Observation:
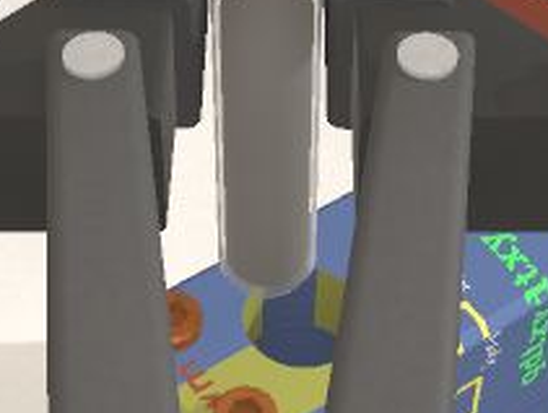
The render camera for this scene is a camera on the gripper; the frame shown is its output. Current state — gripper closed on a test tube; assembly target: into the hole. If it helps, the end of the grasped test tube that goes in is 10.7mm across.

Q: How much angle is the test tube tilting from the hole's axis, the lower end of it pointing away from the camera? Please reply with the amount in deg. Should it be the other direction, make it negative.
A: 2.1

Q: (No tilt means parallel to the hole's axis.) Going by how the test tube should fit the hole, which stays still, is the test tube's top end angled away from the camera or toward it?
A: The top end is angled 2.1 degrees toward the camera.

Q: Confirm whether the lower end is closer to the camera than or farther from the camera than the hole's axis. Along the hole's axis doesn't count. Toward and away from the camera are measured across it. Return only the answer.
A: Farther

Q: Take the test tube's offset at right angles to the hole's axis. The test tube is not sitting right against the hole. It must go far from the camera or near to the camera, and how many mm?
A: Near to the camera, by 1.6 mm.
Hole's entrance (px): (302, 316)
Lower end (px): (267, 260)
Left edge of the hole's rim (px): (242, 313)
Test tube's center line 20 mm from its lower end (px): (267, 139)
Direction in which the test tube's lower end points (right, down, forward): [-0.03, 0.79, 0.61]
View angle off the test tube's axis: 36.8°
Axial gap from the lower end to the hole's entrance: 7.3 mm
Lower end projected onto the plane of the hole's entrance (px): (265, 302)
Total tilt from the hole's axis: 2.6°
